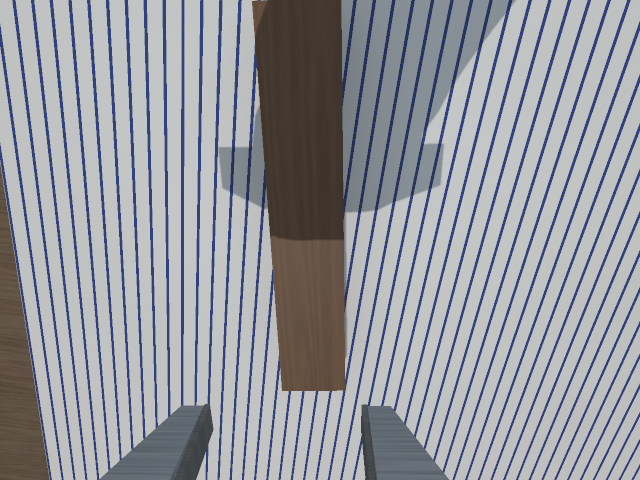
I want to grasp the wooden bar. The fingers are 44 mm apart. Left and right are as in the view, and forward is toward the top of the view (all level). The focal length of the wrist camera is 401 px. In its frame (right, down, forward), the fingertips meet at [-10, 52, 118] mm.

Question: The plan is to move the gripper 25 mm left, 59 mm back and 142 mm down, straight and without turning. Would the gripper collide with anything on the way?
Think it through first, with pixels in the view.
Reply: Path of the gripper's tip: [286, 416] to [273, 324]
Height above the table: 125 mm to -17 mm
After 109 mm, a finger hits the wooden bar at [315, 346].
Answer: Yes.
